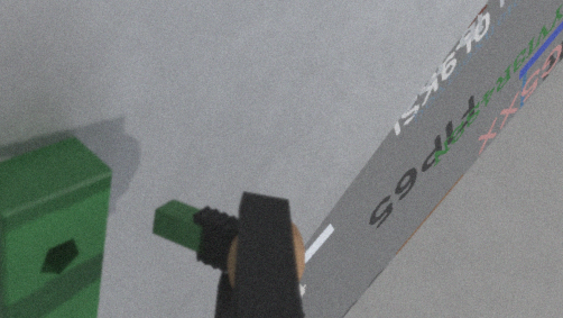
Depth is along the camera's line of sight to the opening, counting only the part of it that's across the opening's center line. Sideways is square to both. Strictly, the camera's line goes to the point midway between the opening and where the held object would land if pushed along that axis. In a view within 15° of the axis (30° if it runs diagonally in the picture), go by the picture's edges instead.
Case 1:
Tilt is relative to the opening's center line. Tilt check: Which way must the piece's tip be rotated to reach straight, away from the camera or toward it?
The tip must be rotated 12° toward the camera.
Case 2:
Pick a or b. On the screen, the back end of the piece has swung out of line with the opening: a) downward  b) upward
b
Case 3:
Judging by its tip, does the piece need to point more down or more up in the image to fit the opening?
up
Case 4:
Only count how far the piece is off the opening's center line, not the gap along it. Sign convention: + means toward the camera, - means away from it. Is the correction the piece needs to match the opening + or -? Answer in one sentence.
The correction is +.
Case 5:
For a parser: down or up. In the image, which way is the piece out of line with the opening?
up
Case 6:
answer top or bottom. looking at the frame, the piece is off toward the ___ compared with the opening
top
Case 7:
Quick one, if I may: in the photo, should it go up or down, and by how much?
Down, 24.1 mm
